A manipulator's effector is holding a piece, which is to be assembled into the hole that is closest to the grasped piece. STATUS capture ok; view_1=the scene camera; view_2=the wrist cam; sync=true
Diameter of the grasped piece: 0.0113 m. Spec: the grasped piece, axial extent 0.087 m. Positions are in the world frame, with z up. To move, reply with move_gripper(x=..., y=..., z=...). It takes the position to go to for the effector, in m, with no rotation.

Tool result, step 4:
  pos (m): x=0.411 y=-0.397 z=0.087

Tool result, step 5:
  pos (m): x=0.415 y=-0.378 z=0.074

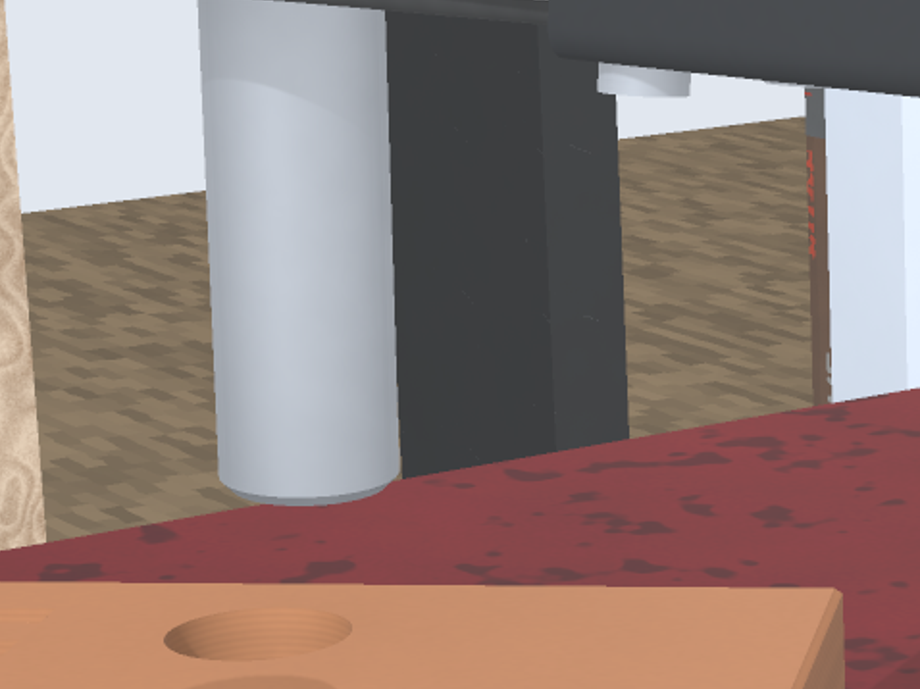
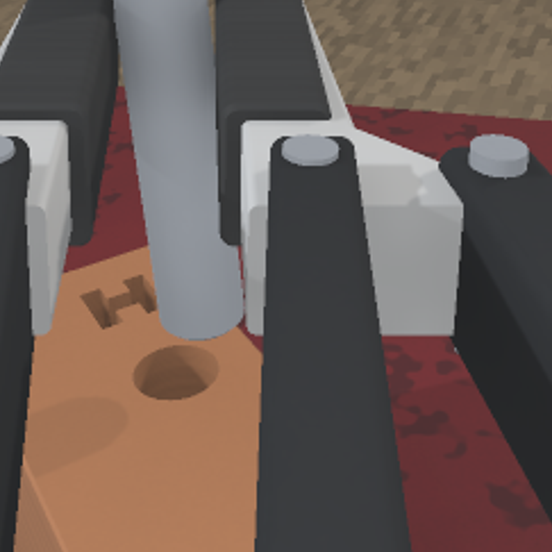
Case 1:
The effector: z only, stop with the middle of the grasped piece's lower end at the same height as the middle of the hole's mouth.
move_gripper(x=0.415, y=-0.378, z=0.065)
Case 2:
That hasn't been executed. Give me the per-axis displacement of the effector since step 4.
x=0.004 y=0.019 z=-0.013
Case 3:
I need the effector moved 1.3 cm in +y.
move_gripper(x=0.415, y=-0.365, z=0.074)
